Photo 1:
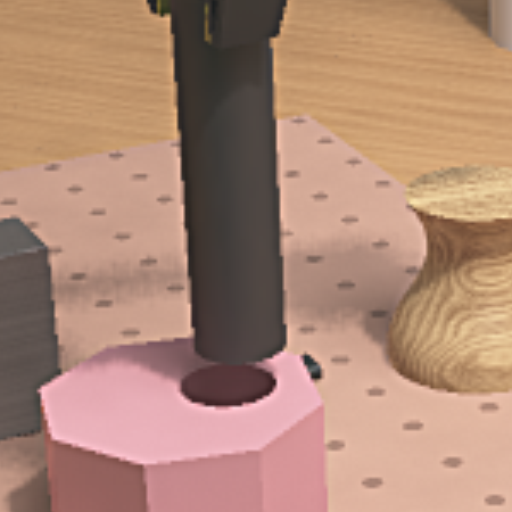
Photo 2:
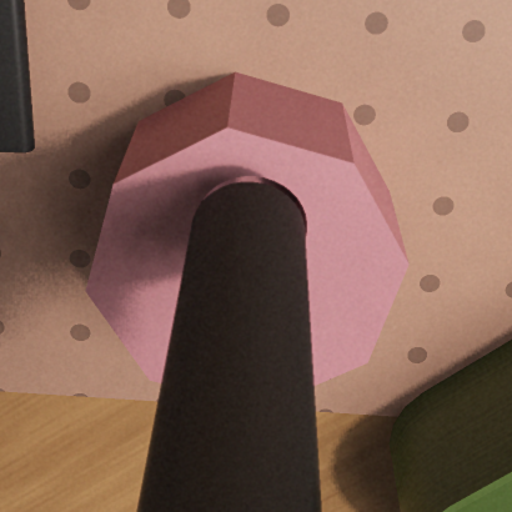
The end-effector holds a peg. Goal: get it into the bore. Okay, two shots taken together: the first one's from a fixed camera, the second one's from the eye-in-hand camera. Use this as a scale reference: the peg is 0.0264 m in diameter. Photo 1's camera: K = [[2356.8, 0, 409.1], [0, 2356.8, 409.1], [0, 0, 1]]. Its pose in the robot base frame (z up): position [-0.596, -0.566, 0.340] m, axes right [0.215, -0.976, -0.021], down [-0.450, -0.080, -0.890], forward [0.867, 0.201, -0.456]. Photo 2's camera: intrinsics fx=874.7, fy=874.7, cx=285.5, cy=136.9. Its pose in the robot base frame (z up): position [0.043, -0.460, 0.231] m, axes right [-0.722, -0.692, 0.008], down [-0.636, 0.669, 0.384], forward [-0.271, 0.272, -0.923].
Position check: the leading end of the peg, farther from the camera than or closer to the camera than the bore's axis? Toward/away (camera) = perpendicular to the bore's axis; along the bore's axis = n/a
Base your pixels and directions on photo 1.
farther
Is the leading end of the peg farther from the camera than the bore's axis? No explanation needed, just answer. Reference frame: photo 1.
yes
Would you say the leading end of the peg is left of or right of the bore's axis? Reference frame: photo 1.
right
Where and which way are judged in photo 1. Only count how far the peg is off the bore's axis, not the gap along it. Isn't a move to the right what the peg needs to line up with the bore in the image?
No
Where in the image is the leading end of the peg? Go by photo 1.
(240, 344)
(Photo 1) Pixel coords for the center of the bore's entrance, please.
(227, 385)
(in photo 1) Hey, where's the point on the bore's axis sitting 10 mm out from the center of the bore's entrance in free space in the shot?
(225, 353)
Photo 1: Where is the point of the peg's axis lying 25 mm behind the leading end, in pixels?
(235, 263)
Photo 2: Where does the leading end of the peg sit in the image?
(248, 233)
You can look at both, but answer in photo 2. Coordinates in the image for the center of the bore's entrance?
(251, 227)
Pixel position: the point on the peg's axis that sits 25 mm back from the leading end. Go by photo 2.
(244, 292)
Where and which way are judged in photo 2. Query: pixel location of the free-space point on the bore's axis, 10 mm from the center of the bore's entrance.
(249, 247)
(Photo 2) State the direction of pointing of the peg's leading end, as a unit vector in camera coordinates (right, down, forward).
[-0.01, -0.38, 0.92]
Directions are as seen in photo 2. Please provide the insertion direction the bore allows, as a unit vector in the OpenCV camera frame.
[-0.01, -0.38, 0.92]
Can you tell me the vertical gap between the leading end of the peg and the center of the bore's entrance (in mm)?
12
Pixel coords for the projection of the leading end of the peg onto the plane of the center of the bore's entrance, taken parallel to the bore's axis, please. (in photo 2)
(249, 210)
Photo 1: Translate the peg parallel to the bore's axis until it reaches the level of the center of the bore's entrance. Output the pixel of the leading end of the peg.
(242, 380)
